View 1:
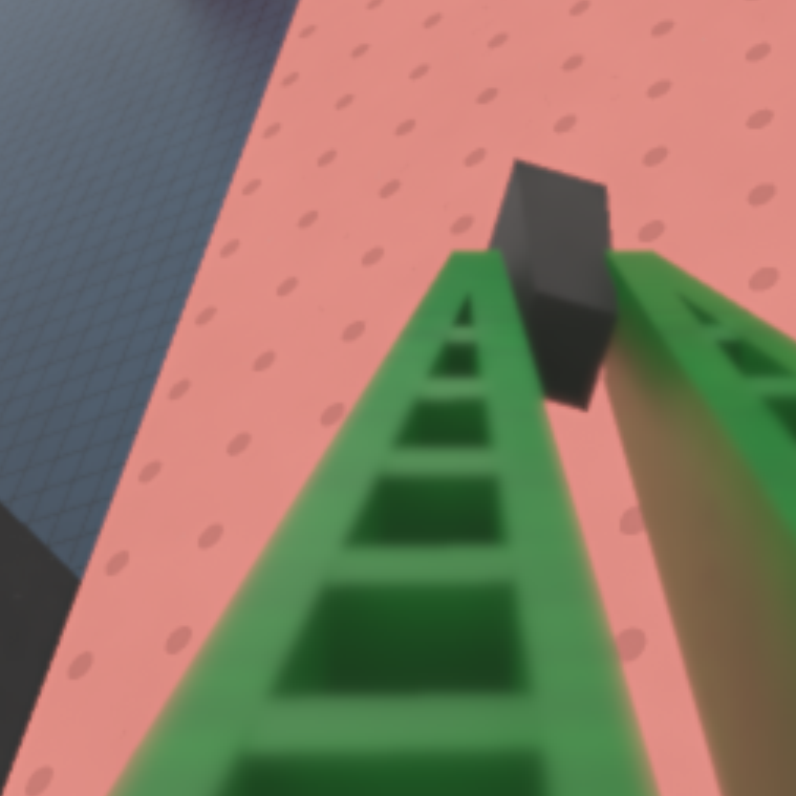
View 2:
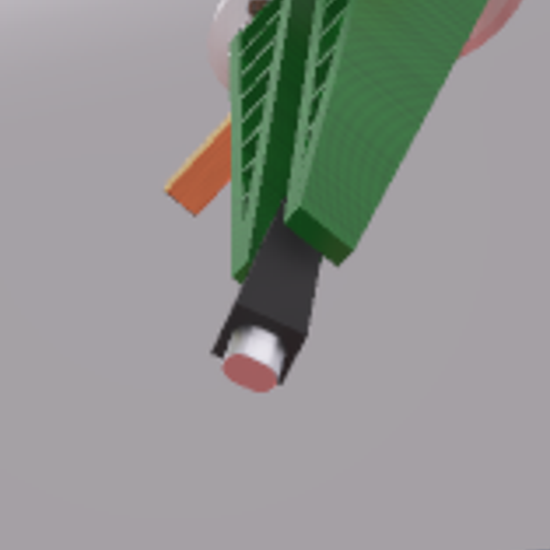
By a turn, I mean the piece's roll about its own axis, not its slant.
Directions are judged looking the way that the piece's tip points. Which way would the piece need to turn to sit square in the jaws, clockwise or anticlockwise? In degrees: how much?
Anticlockwise, 16°

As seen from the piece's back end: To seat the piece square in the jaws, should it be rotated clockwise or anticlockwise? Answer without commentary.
Anticlockwise

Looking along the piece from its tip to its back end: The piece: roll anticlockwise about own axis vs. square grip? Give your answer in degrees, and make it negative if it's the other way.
16

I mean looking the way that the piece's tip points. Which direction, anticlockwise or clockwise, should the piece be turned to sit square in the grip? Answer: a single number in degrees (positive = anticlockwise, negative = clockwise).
16

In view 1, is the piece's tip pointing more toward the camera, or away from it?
Away
